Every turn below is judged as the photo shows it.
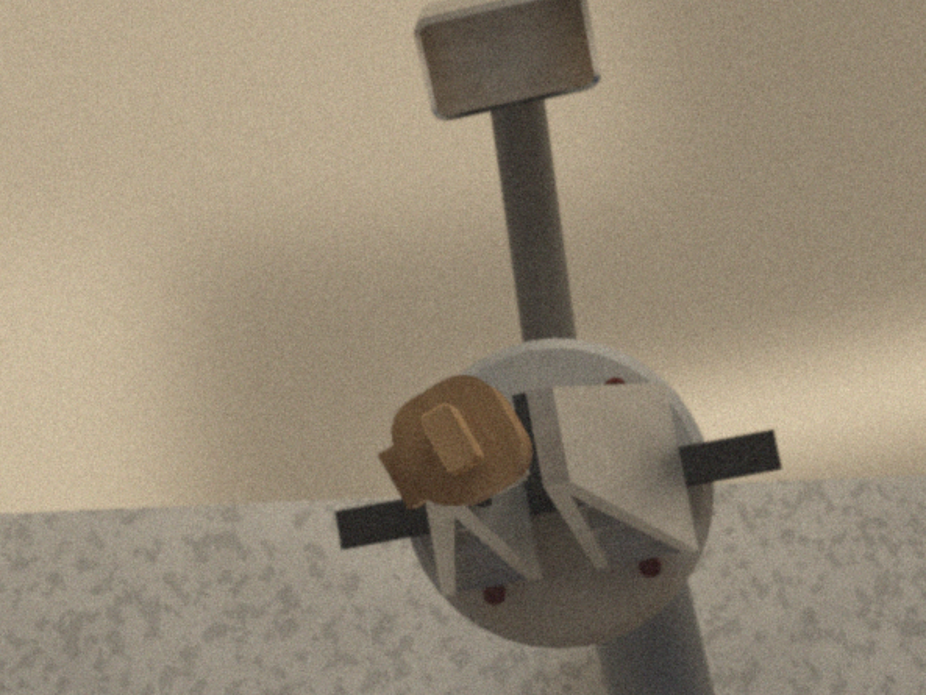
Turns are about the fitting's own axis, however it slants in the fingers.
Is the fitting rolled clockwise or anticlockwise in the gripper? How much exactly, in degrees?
anticlockwise, 19°
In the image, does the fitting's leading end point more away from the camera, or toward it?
toward
